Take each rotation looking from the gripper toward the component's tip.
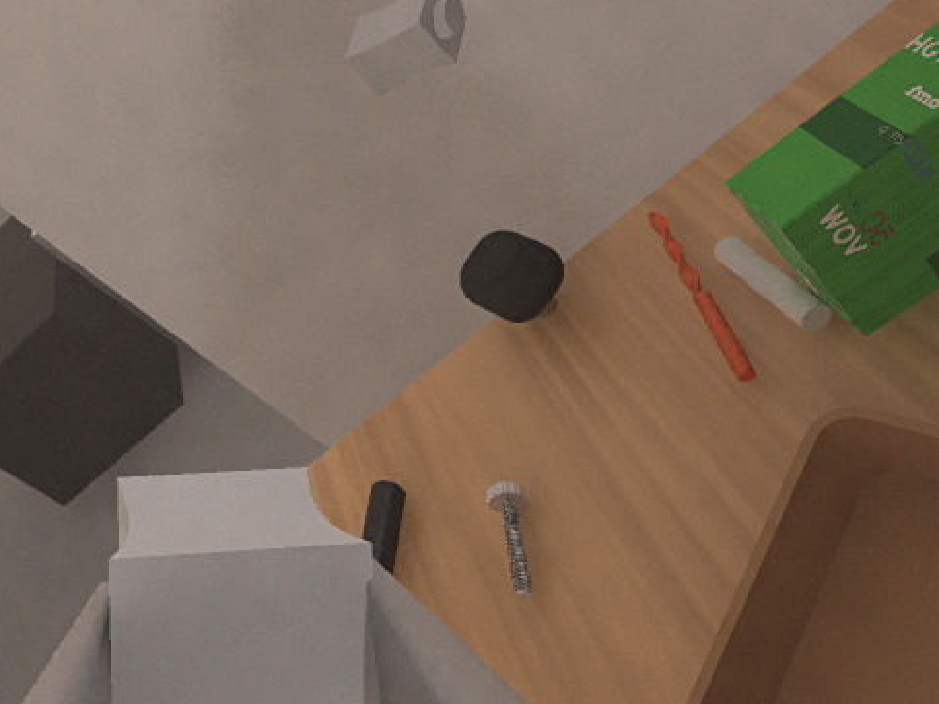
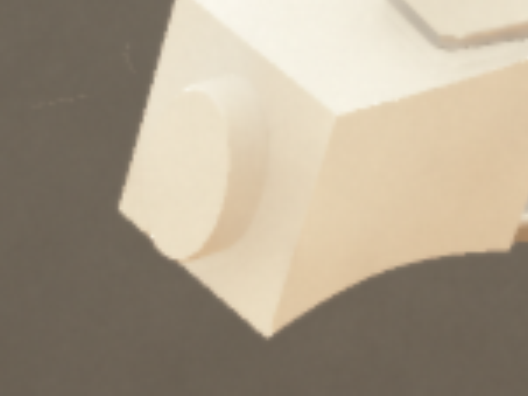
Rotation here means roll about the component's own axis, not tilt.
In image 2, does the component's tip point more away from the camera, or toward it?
toward
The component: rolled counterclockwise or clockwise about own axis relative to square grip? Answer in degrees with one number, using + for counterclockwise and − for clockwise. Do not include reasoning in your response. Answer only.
-5
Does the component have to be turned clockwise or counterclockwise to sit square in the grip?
counterclockwise
